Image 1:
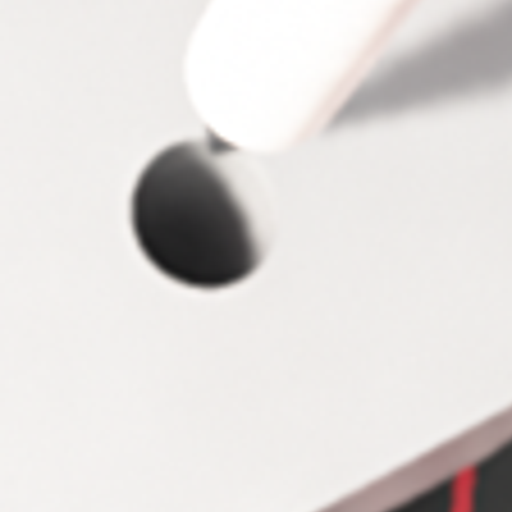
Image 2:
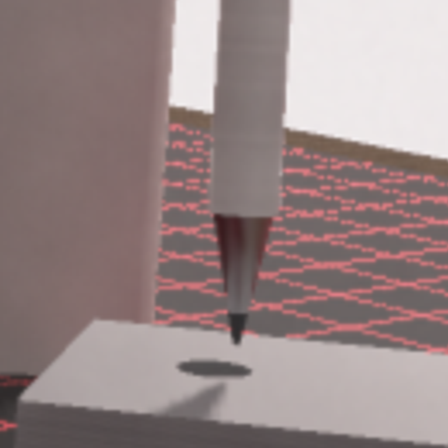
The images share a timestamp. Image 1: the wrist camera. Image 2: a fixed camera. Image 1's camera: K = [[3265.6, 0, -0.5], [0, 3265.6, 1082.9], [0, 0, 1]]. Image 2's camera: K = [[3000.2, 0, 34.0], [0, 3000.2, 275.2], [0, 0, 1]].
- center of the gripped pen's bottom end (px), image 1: (215, 147)
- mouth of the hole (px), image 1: (204, 213)
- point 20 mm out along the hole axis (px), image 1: (264, 133)
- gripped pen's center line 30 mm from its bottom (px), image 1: (294, 30)
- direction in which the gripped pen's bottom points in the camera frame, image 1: [-0.11, -0.03, 0.99]
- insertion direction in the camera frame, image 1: [-0.15, 0.02, 0.99]
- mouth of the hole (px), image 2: (214, 369)
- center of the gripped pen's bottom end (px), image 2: (236, 344)
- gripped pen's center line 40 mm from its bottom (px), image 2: (250, 84)
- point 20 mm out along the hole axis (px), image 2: (223, 242)
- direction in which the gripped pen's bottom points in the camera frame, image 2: [-0.05, 0.99, 0.14]
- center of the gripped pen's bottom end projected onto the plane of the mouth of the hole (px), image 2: (234, 373)
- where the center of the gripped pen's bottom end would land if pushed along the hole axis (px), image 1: (203, 165)

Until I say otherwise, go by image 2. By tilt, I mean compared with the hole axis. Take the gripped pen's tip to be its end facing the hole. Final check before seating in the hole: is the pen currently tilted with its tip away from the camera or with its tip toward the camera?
It is tilted with its tip 3.5° toward the camera.

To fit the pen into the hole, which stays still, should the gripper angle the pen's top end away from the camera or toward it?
Angle the top end 3.5 degrees toward the camera.

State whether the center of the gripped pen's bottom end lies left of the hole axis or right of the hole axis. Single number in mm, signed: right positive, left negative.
3.1

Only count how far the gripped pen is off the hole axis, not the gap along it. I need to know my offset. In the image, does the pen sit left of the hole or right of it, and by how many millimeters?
Right of it, 3.1 mm

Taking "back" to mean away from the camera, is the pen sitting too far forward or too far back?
too far forward

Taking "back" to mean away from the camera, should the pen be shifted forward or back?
back

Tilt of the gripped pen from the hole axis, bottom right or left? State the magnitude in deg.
right, 0.9 deg

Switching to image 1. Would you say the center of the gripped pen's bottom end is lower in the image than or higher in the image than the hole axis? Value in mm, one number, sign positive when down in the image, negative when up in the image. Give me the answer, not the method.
-3.8

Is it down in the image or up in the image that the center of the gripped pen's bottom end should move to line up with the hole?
down

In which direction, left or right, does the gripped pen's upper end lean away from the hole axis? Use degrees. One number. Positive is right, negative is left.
-2.3

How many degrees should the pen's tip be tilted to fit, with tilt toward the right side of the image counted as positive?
-2.3°
